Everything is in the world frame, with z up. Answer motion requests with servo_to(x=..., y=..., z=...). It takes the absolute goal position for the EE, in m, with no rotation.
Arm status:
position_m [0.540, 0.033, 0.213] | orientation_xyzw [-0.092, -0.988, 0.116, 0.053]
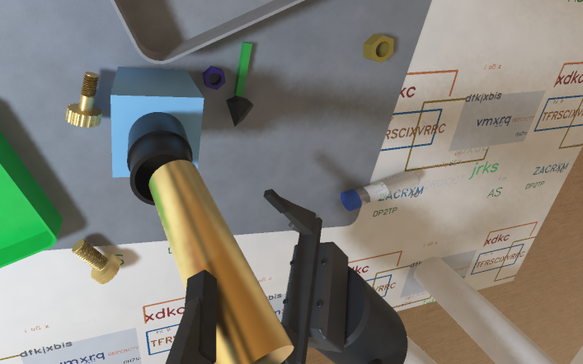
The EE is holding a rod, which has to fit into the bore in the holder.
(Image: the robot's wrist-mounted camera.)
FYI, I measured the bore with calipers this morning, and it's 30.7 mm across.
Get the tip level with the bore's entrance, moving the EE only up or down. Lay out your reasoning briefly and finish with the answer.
Now at [0.540, 0.033, 0.213]
Move by [0.000, 0.000, -0.007]
x: 0.540 + 0.000 = 0.540
y: 0.033 + 0.000 = 0.033
z: 0.213 - 0.007 = 0.206
Answer: servo_to(x=0.540, y=0.033, z=0.206)
